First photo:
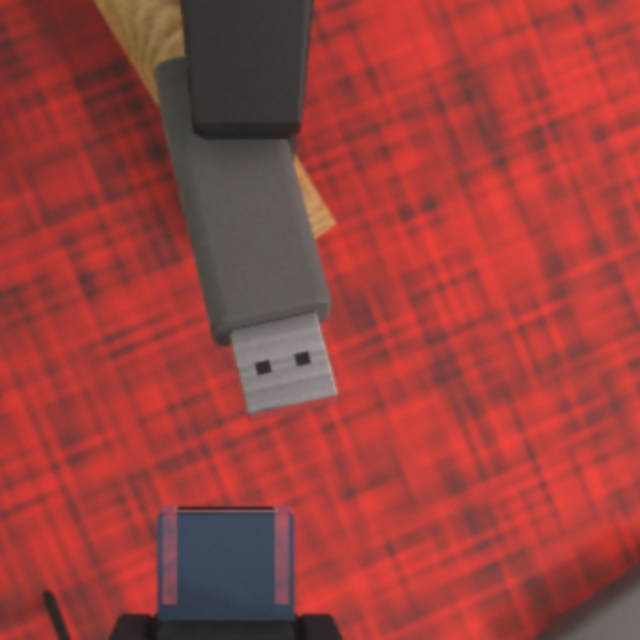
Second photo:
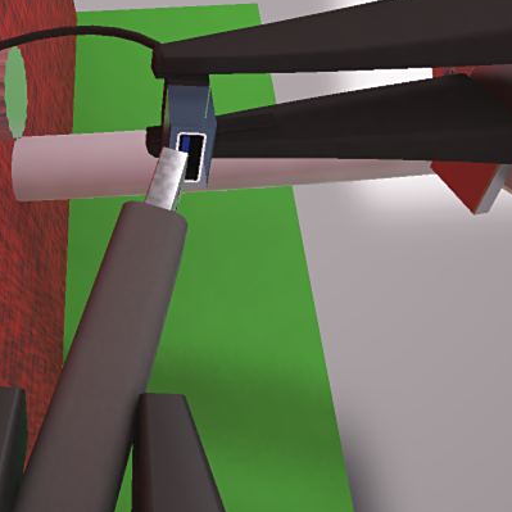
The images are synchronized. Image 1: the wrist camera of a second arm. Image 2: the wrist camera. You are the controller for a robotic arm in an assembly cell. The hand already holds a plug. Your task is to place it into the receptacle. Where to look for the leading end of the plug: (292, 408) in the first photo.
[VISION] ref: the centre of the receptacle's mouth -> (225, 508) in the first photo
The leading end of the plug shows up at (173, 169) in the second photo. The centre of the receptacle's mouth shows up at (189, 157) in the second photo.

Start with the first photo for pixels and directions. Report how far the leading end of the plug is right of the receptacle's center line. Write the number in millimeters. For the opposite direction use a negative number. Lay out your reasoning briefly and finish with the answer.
Tip at (292, 408), receptacle at (225, 508)
Gap along the axis ≈ 12.7 mm
Pushed straight in, it lands at (292, 504)
Its miss has a component of 67.0 px right
Scale that way ≈ 7.75 px/mm
Offset = 67.0 / 7.75 = 8.6 mm
Final answer: 8.6
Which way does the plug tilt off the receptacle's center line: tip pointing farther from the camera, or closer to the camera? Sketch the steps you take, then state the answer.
If it were straight, the plug would be seen about 90° from end-on
It's seen about 105° from end-on
Its back end leans 105 - 90 = 15° farther from the camera, so its tip points closer to the camera
Final answer: closer
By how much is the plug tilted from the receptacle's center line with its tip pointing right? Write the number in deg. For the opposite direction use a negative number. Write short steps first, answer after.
Tip at (292, 408)
30 mm back along its center line: (242, 208)
If it were straight, that would be at (292, 181)
The difference has a component of 49.3 px left
At about 7.33 px/mm, that's 49.3 / 7.33 = 6.7 mm
Its back end leans asin(6.7 / 30) = 13° that way, so its tip points right
Final answer: 13
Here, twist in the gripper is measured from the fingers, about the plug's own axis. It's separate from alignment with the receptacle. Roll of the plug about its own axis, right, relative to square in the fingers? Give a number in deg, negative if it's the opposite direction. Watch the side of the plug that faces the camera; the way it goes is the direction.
2
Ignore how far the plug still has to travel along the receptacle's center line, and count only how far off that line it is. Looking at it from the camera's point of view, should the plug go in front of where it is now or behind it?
front
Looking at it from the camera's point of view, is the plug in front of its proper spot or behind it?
behind
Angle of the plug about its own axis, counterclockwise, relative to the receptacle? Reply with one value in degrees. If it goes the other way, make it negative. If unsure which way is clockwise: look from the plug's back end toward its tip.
-1
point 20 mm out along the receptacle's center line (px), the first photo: (225, 350)
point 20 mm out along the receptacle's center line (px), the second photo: (196, 239)
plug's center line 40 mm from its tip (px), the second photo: (91, 430)
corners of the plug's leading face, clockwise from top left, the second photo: (162, 145), (189, 152), (182, 191), (158, 184)
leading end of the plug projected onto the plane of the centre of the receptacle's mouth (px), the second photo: (170, 122)
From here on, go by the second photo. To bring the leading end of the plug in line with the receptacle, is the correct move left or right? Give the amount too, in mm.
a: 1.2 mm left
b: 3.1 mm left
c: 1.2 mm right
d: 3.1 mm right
d
